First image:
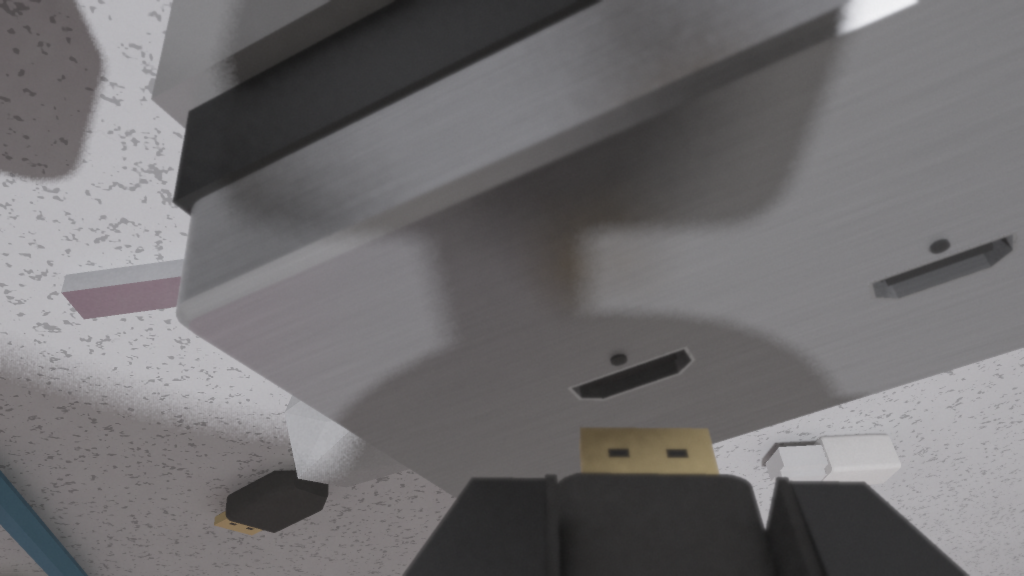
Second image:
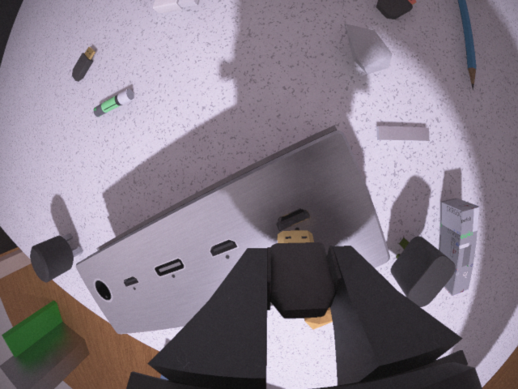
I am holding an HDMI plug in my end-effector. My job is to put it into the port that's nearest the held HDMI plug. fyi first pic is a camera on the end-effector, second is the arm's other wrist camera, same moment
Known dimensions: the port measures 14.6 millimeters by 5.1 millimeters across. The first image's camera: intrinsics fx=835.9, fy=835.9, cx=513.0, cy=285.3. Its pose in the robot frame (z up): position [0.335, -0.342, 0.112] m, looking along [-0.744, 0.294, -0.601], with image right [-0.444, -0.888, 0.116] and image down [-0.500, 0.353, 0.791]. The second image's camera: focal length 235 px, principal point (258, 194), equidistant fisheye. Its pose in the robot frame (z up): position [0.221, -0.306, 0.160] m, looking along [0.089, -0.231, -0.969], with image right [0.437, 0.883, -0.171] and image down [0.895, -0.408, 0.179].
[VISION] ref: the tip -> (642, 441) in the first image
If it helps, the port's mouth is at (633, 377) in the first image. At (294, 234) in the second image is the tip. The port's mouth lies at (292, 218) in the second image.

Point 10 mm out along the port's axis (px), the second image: (291, 225)
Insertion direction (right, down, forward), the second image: [0.17, -0.18, 0.97]
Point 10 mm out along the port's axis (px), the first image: (651, 451)
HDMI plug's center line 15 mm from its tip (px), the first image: (658, 547)
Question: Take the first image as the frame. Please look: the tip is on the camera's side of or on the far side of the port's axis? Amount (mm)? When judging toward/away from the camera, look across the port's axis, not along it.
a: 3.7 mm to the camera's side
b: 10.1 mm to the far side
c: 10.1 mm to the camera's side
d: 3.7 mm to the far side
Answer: a
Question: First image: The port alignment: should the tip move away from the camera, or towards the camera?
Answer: Away
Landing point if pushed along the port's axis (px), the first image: (624, 363)
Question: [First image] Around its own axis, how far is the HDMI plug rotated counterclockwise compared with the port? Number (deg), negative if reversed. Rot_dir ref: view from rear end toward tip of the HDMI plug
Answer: -27
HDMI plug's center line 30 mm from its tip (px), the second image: (302, 297)
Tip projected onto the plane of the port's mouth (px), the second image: (295, 226)
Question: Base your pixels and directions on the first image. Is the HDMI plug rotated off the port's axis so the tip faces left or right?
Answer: Right
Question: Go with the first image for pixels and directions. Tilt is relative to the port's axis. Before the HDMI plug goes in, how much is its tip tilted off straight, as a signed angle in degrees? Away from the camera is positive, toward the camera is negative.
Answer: +22°
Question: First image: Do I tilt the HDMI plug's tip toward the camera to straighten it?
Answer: Yes.
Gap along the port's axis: 10.3 mm
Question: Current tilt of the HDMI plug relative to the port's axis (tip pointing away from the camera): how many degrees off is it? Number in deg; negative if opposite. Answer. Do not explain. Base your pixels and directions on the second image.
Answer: -21
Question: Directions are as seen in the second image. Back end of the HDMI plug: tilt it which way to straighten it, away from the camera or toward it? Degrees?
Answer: Toward the camera, 21°
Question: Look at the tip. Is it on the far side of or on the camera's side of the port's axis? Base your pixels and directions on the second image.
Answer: Far side
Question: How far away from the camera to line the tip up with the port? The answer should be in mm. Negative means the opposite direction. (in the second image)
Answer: -3.4
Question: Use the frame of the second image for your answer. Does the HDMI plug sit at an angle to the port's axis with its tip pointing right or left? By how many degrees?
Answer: Left, 9°
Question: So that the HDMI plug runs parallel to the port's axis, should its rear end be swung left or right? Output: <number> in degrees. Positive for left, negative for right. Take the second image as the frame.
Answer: 9
